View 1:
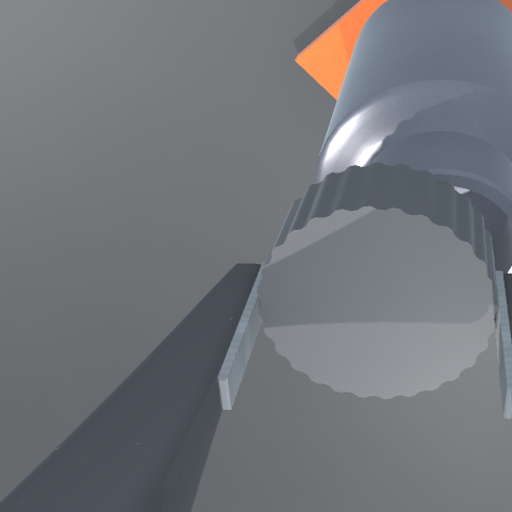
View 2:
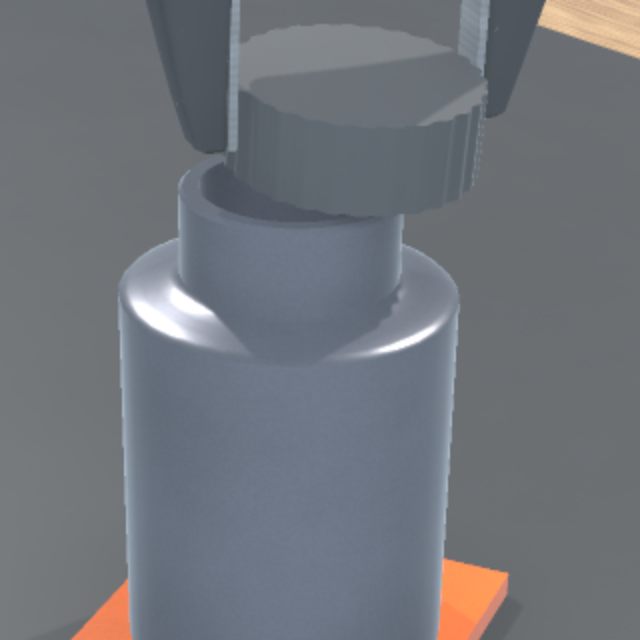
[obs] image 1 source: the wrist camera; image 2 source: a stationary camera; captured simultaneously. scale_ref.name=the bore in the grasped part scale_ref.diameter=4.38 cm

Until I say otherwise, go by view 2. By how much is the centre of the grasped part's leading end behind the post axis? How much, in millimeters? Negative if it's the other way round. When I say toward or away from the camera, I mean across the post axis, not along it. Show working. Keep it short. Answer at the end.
View 2: leading end at [350, 159], post at [291, 186]
View 1: leading end at [386, 257], post at [441, 248]
Let g be the gap along the axis, d the offset away from view 2's camera, and s the offset to the right in view 2
s ≈ 11.2 mm
In view 2 it looks 5.3 mm out along the axis: 0.93 g + 0.37 d - 0.01 s = 5.3
In view 1 it looks -12.5 mm across the axis (right is positive): -0.45 d - 0.89 s = -12.5
Solving: g = 3.6 mm, d = 5.6 mm
=> 5.6
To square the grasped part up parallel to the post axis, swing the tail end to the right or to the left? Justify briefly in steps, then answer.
Leading end at [350, 159]
10 mm back along its center line: [354, 110]
If it were straight, that would be at [352, 109]
The difference has a component of 2.5 px to the right
At about 5.3 px/mm, that's 2.5 / 5.3 = 0.5 mm
Its tail end leans asin(0.5 / 10) = 3° that way, so its leading end points to the left
=> Left
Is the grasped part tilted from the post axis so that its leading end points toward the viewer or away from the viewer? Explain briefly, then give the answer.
If it were straight, the grasped part would be seen about 69° from end-on
It's seen about 66° from end-on
Its tail end leans 69 - 66 = 3° toward the viewer, so its leading end points away from the viewer
=> Away
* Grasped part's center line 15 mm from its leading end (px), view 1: [379, 301]
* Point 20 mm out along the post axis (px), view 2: [292, 83]
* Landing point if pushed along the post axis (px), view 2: [350, 177]
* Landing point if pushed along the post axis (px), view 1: [387, 247]
